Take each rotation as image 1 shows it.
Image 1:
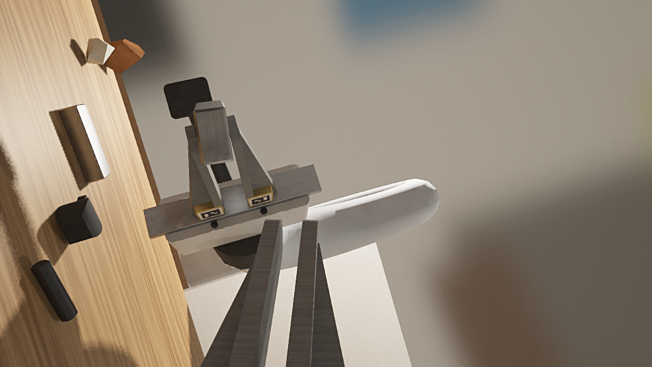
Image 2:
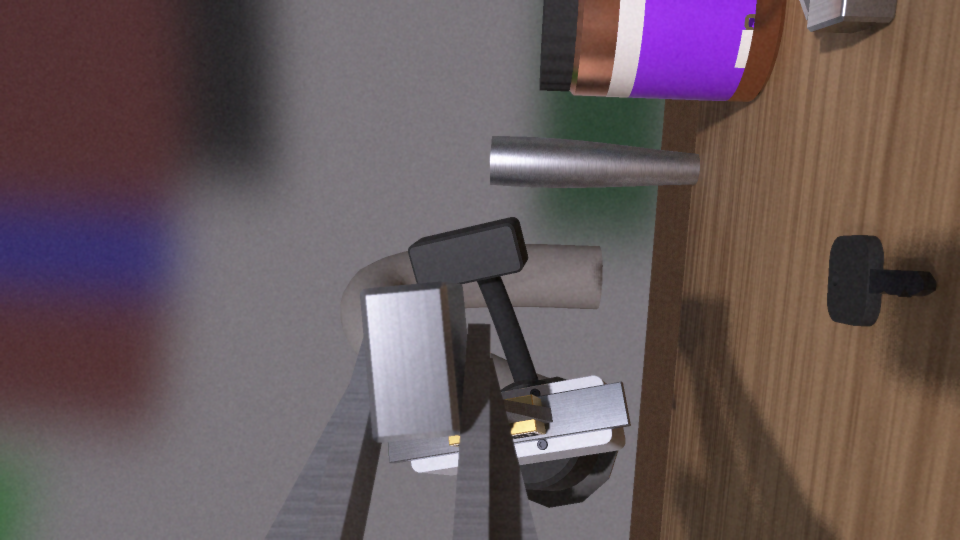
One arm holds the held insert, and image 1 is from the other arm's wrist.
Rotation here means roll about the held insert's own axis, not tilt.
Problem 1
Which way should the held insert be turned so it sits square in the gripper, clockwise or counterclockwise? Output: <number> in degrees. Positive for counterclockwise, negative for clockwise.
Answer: 6
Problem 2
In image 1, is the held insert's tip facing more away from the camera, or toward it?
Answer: Toward
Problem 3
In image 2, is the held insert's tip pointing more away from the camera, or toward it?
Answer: Away
